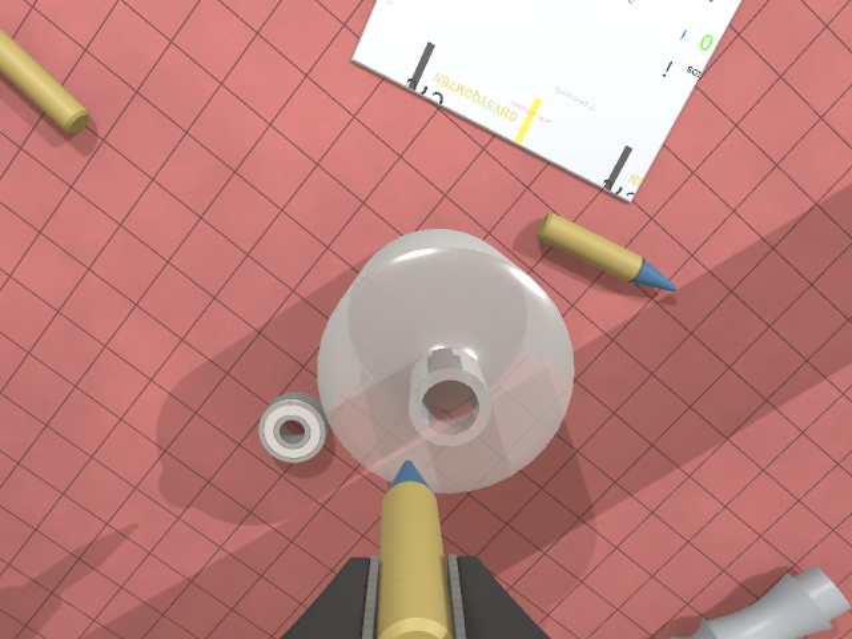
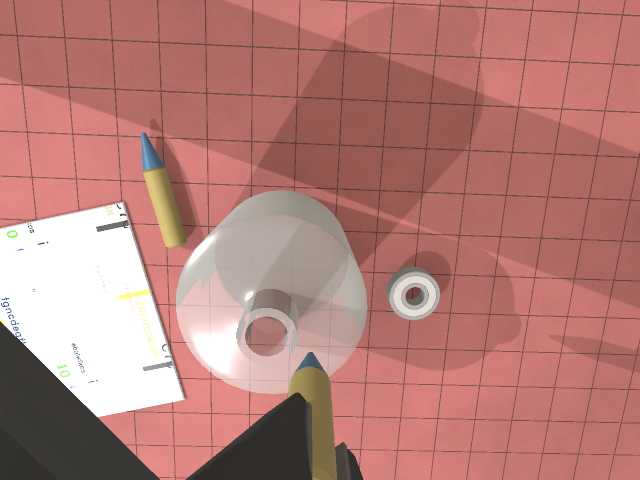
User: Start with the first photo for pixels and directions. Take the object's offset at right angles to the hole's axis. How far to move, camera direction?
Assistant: 9 mm toward the camera.

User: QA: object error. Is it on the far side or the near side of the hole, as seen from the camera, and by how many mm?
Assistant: Far side, 9 mm

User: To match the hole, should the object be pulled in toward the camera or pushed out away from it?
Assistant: Pulled in

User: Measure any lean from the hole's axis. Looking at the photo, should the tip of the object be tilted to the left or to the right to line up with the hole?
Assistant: To the right.

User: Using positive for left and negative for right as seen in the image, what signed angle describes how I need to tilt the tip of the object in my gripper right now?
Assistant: -2°

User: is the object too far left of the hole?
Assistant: yes
